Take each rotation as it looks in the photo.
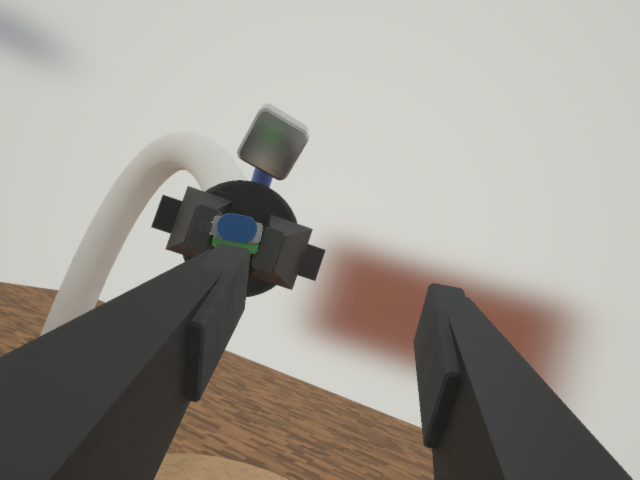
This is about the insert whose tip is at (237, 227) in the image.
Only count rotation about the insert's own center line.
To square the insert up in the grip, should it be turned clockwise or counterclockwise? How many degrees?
Clockwise, 9 degrees
